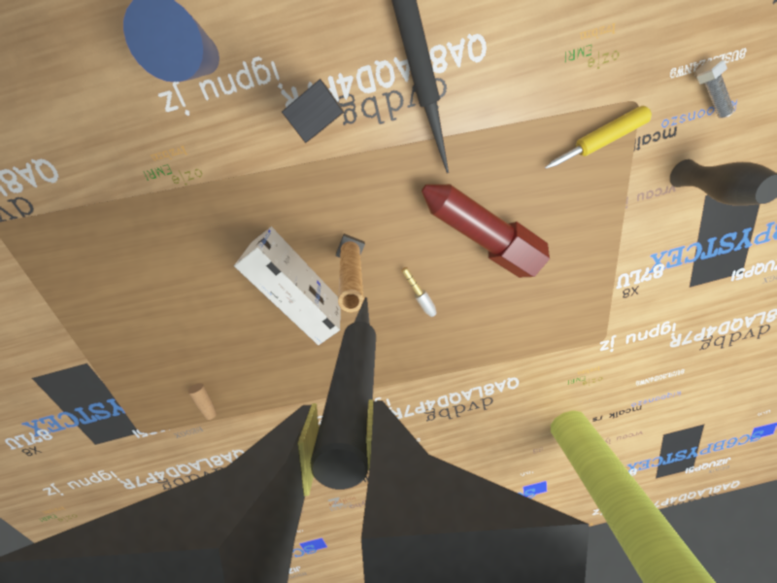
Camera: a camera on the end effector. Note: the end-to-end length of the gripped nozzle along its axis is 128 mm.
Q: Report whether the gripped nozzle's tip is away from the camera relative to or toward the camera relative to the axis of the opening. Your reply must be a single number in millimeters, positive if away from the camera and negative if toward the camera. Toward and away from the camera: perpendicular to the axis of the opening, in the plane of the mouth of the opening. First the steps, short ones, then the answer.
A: Leading end at (365, 298), opening at (350, 301)
Gap along the axis ≈ 4.4 mm
Pushed straight in, it lands at (365, 295)
Its miss has a component of 5.4 px toward the camera
Scale that way ≈ 1.45 px/mm
Offset = 5.4 / 1.45 = 3.7 mm
Answer: -3.7
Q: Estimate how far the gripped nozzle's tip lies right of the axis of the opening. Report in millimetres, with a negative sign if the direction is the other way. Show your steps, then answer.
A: Leading end at (365, 298), opening at (350, 301)
Gap along the axis ≈ 4.4 mm
Pushed straight in, it lands at (365, 295)
Its miss has a component of 14.9 px right
Scale that way ≈ 1.64 px/mm
Offset = 14.9 / 1.64 = 9.1 mm
Answer: 9.1
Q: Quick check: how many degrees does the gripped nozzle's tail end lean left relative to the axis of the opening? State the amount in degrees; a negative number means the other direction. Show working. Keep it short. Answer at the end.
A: Leading end at (365, 298)
50 mm back along its center line: (360, 335)
If it were straight, that would be at (370, 348)
The difference has a component of 9.7 px left
At about 2.14 px/mm, that's 9.7 / 2.14 = 4.5 mm
Its tail end leans asin(4.5 / 50) = 5° that way, so its leading end points right
Answer: 5
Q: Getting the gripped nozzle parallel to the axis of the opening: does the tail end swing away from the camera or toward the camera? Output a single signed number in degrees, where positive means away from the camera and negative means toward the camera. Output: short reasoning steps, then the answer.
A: If it were straight, the gripped nozzle would be seen about 28° from end-on
It's seen about 20° from end-on
Its tail end leans 28 - 20 = 8° toward the camera, so its leading end points away from the camera
Answer: 8
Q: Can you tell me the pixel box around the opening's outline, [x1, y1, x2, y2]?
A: [342, 293, 359, 309]
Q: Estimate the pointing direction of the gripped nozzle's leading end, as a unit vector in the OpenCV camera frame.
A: [-0.01, -0.32, 0.95]
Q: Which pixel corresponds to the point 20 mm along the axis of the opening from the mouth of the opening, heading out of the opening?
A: (351, 318)
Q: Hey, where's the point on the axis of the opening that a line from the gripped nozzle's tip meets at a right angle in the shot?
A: (350, 304)
